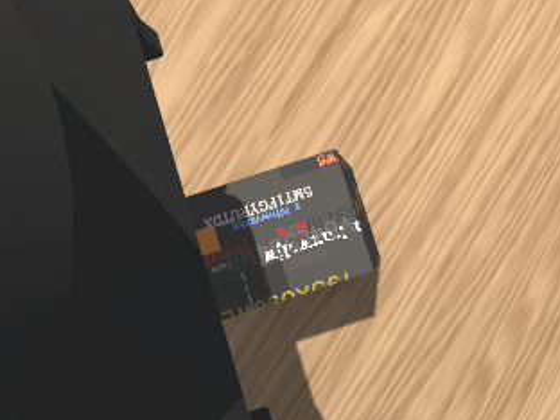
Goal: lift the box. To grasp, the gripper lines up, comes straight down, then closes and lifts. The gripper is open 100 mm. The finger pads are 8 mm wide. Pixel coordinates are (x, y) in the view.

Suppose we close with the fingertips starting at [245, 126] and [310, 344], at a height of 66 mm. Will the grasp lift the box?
Yes
